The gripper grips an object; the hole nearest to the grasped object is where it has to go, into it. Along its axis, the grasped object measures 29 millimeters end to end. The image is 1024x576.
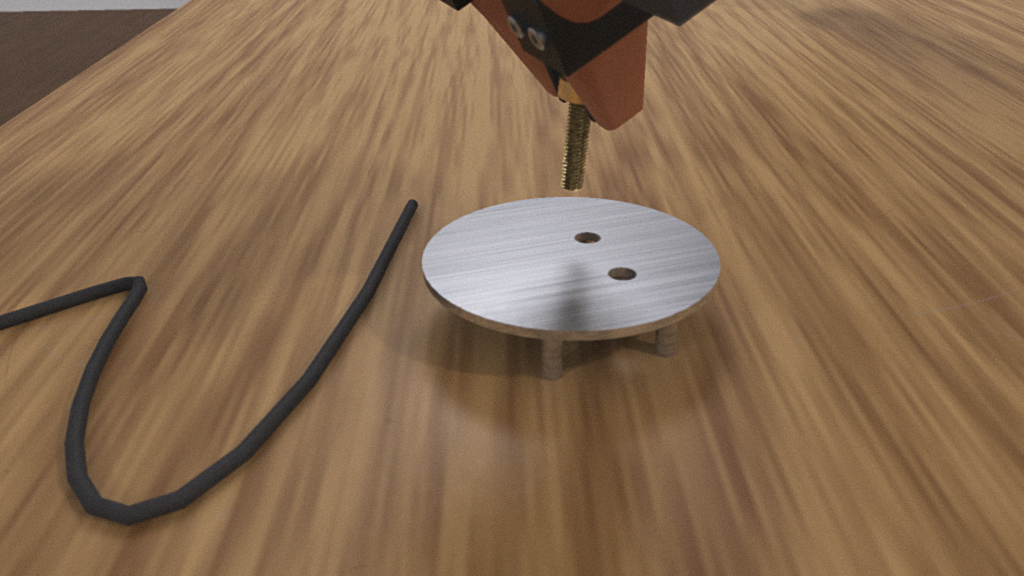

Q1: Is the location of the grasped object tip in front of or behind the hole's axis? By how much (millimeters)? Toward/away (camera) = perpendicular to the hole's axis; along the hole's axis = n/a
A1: 3 mm in front

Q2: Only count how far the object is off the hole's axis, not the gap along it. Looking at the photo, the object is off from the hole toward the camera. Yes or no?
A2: Yes

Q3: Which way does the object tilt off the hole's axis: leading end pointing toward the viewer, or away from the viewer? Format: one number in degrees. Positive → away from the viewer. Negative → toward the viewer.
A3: 3

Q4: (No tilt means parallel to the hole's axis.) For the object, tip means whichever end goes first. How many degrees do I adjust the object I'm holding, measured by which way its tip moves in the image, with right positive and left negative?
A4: 5°

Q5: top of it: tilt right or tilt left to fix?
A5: left

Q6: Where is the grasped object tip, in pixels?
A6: [571, 186]

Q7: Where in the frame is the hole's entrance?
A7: [587, 237]

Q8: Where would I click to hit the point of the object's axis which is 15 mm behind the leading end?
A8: [577, 131]

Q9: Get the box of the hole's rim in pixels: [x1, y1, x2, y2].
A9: [574, 232, 601, 243]

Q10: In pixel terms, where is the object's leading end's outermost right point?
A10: [582, 187]

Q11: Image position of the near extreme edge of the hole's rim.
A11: [587, 243]

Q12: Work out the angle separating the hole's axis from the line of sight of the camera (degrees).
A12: 65

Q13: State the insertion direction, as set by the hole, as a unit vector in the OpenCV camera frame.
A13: [0.01, 0.88, 0.47]

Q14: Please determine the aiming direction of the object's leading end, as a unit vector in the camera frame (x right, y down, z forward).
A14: [-0.07, 0.85, 0.53]

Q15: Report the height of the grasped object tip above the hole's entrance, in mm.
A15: 15

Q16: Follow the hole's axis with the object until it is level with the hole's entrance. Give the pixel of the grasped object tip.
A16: [570, 241]

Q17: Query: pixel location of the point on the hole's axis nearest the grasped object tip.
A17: [589, 183]
